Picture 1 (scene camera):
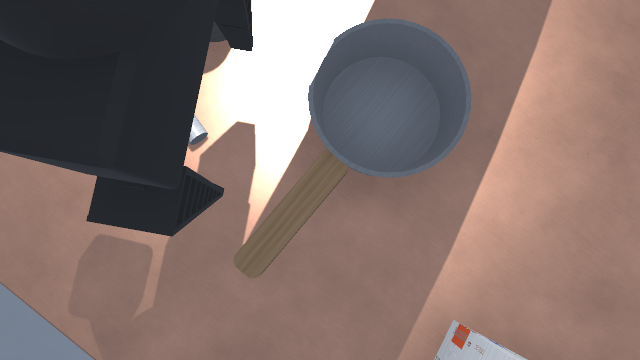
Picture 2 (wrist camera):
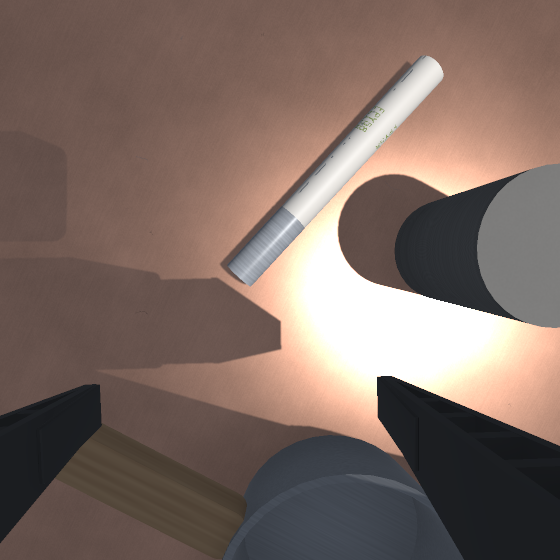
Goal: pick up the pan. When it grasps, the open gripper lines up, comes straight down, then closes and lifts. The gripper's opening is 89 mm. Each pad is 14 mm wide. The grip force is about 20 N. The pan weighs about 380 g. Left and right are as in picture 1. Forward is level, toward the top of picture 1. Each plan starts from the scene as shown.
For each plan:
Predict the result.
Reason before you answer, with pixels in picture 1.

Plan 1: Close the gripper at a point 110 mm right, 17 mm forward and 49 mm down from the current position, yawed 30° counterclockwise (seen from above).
Open fingertips: [368, 56] and [412, 167]
Their height above the table: 35 mm
Way in: a finger hits the pan at [426, 162].
Answer: A finger hits the pan on the way in.

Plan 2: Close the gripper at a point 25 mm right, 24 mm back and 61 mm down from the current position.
Open fingertips: [265, 226] and [287, 110]
Their height above the table: 23 mm
Way in: a finger hits the pan at [258, 227].
Answer: A finger hits the pan on the way in.
